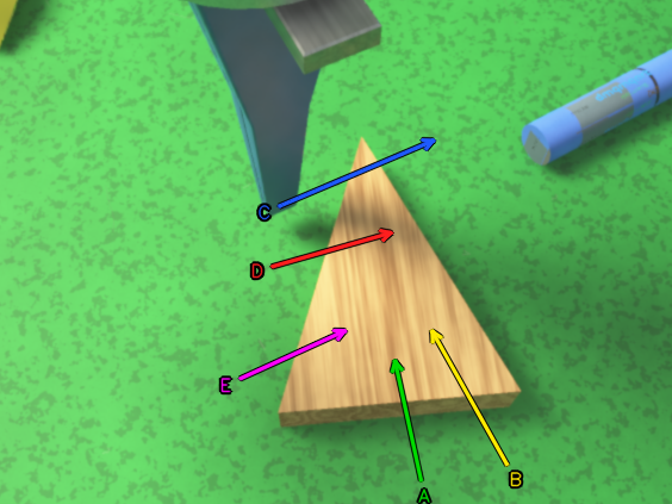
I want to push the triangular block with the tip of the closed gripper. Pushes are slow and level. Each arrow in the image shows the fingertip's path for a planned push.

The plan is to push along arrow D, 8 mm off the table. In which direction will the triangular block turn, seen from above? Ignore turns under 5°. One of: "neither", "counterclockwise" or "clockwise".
clockwise
